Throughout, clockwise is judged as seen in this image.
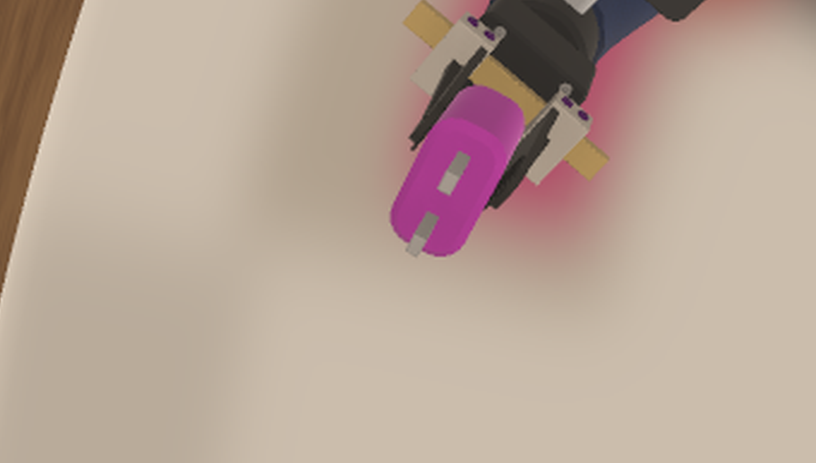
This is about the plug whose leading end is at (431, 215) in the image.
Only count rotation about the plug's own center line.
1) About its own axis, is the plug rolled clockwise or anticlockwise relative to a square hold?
Anticlockwise
